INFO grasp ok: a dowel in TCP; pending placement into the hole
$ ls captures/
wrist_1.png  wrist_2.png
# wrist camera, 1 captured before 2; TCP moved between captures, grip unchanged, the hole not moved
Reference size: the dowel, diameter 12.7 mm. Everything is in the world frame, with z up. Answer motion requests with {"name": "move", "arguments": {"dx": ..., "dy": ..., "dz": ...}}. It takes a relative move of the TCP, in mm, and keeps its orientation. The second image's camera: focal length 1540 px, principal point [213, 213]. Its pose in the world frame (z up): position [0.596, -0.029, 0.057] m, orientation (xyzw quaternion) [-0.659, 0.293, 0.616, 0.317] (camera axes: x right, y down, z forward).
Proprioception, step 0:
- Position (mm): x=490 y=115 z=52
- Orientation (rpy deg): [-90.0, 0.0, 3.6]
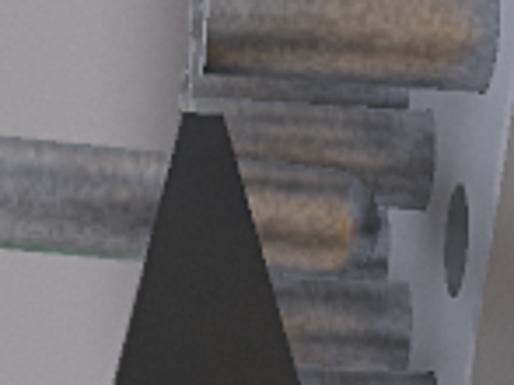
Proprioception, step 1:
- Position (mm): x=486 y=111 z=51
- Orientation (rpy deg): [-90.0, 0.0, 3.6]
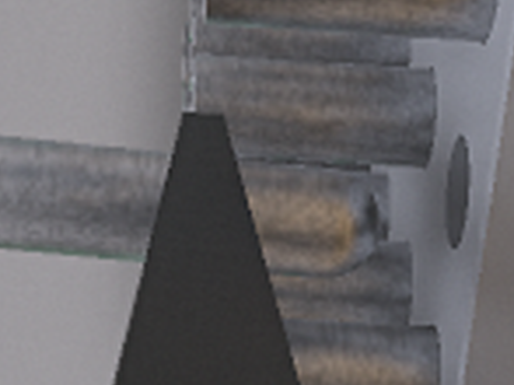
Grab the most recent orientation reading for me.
[-90.0, 0.0, 3.6]
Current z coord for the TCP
51
